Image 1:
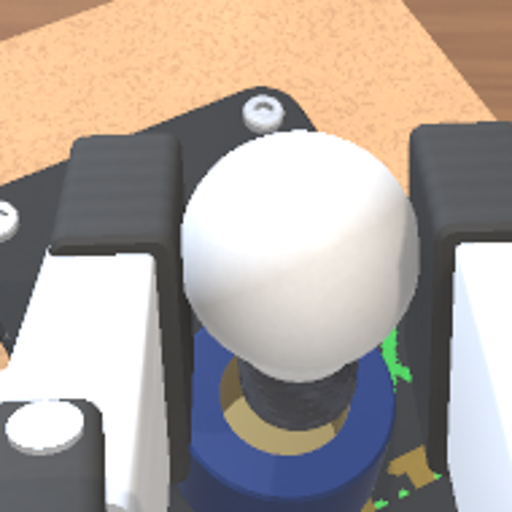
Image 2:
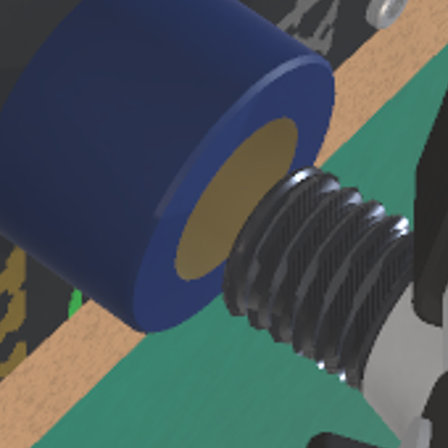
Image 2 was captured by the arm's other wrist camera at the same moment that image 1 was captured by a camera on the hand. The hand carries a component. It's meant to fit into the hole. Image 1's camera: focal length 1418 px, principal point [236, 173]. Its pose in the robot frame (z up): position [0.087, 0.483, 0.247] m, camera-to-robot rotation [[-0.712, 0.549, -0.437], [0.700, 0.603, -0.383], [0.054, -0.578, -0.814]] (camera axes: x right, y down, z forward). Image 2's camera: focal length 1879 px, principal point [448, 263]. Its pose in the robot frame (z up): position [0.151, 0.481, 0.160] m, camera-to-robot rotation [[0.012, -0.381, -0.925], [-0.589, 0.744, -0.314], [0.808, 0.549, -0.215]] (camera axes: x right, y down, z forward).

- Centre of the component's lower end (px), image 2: [271, 237]
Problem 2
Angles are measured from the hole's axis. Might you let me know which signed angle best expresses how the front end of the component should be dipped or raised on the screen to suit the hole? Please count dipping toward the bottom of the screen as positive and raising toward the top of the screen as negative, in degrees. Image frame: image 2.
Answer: -3°
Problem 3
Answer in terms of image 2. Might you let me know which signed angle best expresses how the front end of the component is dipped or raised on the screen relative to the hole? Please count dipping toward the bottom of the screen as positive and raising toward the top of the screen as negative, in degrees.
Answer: +3°
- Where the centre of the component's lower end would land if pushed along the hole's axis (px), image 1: [294, 393]
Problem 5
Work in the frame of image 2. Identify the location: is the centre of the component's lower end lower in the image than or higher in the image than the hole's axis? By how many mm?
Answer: 0.8 mm lower
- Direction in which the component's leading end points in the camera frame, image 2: [-0.82, -0.49, 0.28]
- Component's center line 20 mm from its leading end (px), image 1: [298, 280]
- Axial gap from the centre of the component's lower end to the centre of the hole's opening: 3.3 mm
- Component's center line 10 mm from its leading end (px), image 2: [390, 309]
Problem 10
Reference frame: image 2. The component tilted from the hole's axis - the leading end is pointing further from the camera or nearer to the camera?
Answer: Further
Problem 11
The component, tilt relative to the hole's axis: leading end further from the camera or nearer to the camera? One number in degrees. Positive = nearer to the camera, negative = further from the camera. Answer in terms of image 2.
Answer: -4
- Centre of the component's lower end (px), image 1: [297, 378]
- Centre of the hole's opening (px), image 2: [238, 199]
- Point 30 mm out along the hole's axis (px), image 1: [314, 232]
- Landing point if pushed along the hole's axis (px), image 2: [233, 210]
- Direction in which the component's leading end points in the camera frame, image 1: [0.03, 0.55, 0.84]
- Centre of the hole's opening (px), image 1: [284, 394]
